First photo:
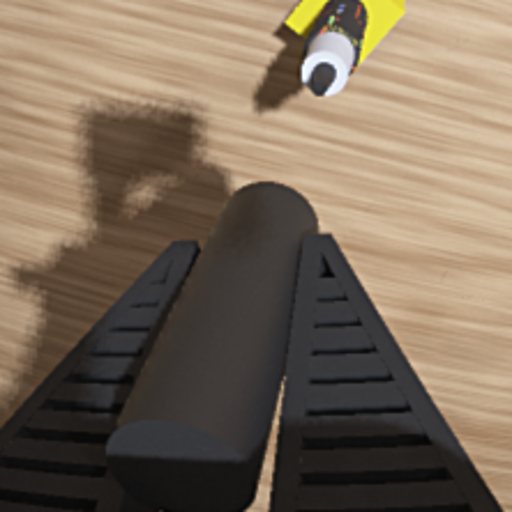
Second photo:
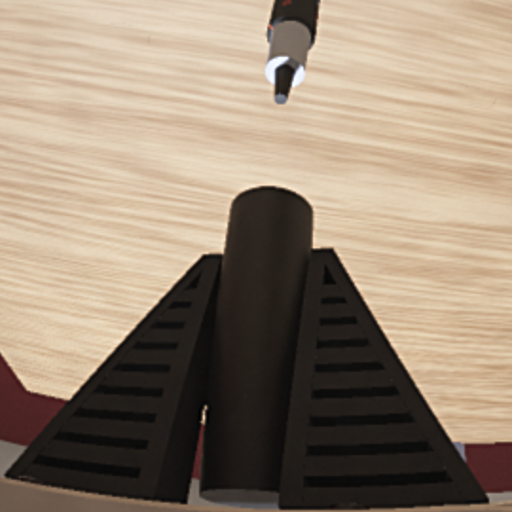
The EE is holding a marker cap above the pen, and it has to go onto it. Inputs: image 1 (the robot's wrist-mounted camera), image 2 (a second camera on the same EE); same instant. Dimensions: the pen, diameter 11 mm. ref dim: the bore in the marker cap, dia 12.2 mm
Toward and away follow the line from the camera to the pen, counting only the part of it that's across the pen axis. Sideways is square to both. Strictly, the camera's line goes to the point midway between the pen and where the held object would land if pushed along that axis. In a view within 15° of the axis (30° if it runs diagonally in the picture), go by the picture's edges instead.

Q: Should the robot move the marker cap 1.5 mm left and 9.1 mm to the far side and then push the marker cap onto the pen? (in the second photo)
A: Yes. It's already straight, so go ahead.
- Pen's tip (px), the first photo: (319, 88)
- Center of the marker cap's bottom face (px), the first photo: (270, 224)
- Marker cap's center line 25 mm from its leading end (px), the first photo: (234, 321)
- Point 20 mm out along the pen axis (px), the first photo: (306, 124)
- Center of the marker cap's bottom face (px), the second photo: (271, 212)
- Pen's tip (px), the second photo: (280, 99)
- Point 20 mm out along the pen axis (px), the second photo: (271, 160)
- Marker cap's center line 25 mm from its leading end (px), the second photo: (261, 338)
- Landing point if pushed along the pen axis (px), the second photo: (291, 70)
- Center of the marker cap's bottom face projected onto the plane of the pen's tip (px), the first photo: (303, 128)
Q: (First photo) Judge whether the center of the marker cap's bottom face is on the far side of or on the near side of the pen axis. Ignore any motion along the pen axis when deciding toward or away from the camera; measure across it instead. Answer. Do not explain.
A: Far side
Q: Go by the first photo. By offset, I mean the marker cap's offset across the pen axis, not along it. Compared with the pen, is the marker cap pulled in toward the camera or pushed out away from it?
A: Pushed out
